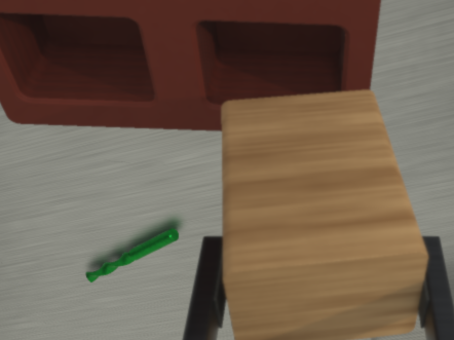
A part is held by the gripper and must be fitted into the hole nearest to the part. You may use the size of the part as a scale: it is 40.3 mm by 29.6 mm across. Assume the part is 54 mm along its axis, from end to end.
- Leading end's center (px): (300, 138)
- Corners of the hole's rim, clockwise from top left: (193, 23), (346, 28), (339, 111), (206, 106)
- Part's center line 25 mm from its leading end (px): (310, 204)
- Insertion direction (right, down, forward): [0.02, -0.74, 0.67]
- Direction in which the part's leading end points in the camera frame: [-0.13, -0.67, 0.73]
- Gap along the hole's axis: 22 mm
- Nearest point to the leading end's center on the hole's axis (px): (265, 123)

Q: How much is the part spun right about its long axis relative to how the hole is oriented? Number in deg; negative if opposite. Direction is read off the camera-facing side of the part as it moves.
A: -2

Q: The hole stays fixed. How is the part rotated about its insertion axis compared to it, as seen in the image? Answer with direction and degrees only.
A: counterclockwise 2 degrees

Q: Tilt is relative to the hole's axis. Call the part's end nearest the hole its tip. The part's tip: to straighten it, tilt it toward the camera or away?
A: Toward, by 7°.

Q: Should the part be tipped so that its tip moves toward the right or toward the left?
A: Its tip should move toward the right.

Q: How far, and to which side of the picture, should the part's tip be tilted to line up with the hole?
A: 8° to the right

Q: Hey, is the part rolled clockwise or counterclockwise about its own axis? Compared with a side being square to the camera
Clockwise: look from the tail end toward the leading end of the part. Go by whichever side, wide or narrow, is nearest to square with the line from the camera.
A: Clockwise

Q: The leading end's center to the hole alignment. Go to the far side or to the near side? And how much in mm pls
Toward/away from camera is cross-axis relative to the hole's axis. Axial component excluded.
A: 5 mm to the near side

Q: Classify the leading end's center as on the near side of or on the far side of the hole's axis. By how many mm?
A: 5 mm to the far side
